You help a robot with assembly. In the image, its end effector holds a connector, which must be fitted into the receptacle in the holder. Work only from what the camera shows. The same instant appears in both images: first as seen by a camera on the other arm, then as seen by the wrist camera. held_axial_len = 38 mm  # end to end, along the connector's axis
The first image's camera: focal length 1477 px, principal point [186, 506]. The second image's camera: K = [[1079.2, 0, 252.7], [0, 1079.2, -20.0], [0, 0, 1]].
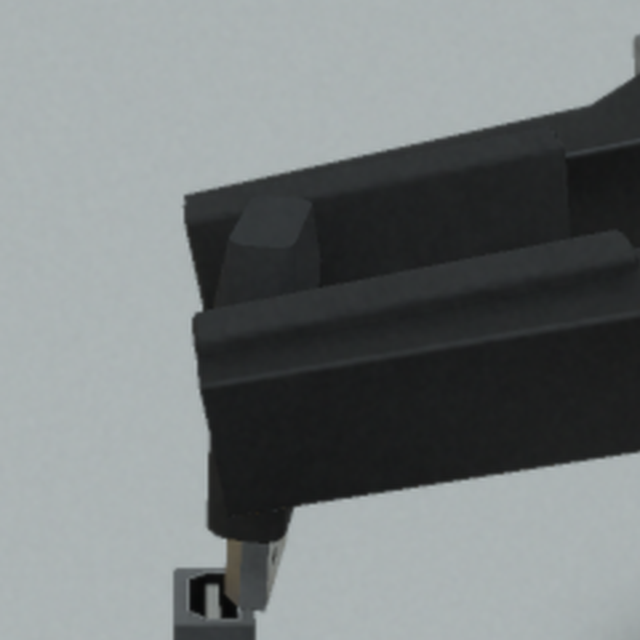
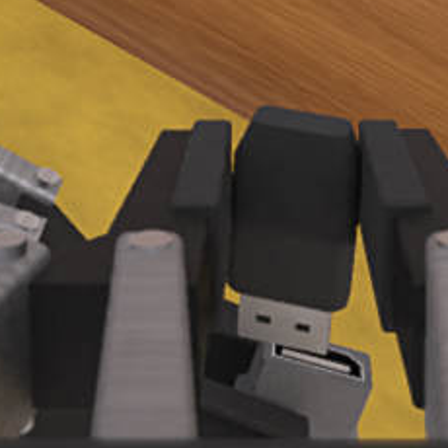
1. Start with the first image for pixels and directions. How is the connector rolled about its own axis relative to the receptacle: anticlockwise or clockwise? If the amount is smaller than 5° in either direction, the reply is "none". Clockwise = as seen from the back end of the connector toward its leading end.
Clockwise
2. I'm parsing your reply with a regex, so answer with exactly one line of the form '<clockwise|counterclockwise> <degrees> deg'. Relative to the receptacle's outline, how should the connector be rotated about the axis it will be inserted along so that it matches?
counterclockwise 12 deg
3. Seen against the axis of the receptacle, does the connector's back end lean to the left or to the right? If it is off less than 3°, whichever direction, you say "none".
none
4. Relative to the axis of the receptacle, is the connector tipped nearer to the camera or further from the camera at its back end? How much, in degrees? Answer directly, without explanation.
Nearer, 13°
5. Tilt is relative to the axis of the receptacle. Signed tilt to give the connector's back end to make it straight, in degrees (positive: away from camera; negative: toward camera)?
+13°
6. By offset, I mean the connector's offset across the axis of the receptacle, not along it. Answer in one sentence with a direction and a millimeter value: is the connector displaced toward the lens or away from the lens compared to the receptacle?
It is displaced 7.0 mm toward the lens.
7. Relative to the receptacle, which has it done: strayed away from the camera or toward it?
toward
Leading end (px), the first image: [255, 573]
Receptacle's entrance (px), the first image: [212, 595]
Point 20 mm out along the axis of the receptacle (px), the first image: [213, 416]
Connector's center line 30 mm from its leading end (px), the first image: [268, 301]
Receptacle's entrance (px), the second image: [318, 356]
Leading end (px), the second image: [284, 337]
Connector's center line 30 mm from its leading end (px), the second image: [298, 168]
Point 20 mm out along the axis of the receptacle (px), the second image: [357, 255]
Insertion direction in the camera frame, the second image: [-0.28, 0.90, 0.33]
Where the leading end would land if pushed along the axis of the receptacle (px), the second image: [275, 362]
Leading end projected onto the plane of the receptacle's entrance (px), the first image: [254, 618]
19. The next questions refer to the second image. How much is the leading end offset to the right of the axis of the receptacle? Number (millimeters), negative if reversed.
-6.0
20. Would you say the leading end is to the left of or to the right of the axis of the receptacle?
Left
